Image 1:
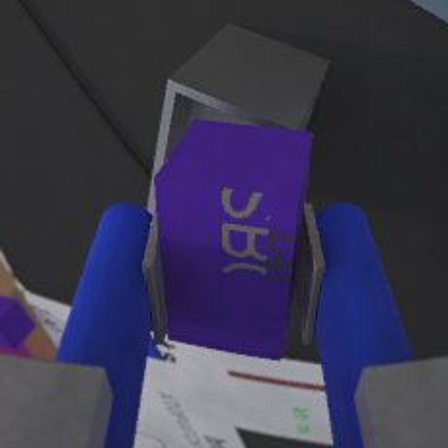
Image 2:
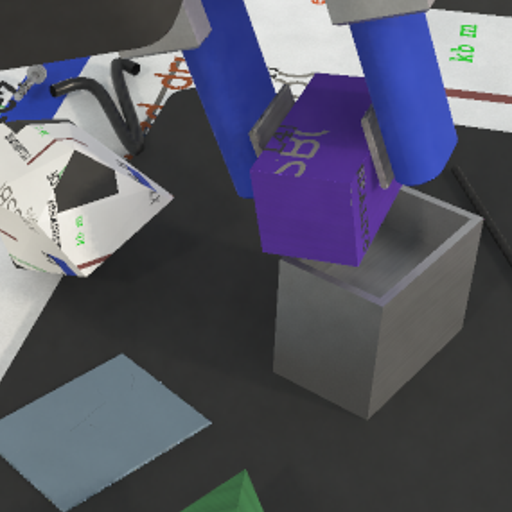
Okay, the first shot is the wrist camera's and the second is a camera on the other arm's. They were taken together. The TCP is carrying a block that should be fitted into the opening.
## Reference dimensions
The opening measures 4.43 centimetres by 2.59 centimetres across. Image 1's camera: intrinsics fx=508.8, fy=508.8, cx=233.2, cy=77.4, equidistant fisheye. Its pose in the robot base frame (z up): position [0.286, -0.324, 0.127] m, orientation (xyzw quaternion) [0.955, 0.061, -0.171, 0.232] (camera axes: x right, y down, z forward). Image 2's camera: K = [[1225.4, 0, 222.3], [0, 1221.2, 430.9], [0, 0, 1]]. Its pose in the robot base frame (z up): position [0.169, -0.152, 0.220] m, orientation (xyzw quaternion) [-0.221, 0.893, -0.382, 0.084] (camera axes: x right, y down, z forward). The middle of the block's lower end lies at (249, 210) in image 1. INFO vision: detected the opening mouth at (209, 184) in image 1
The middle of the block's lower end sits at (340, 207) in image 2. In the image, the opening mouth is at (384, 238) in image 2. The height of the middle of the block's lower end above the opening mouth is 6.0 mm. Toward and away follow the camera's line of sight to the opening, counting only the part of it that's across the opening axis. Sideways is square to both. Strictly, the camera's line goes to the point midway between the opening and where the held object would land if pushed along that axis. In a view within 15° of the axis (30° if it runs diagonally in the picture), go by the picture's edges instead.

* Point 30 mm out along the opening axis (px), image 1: (152, 268)
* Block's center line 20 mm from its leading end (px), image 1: (229, 266)
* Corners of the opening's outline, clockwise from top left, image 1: (175, 91), (282, 135), (237, 259), (153, 221)
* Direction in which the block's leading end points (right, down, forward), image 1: [0.23, -0.34, 0.91]
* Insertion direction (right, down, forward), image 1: [0.36, -0.42, 0.83]
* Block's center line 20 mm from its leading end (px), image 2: (333, 140)
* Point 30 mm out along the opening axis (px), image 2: (398, 134)
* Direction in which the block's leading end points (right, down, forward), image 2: [0.15, 0.68, 0.72]
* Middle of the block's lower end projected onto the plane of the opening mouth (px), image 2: (338, 226)
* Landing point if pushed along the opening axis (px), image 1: (257, 194)
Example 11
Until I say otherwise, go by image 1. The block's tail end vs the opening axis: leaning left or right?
Right
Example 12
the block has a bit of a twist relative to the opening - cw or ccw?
ccw
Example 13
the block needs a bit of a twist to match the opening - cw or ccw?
cw
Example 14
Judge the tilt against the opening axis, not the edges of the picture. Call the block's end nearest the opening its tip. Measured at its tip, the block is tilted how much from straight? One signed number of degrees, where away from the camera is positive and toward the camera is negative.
+8.8°
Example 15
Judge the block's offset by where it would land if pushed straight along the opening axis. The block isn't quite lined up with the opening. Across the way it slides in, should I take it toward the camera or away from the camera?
away
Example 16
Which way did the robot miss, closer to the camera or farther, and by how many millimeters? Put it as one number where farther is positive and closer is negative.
-5.4 mm
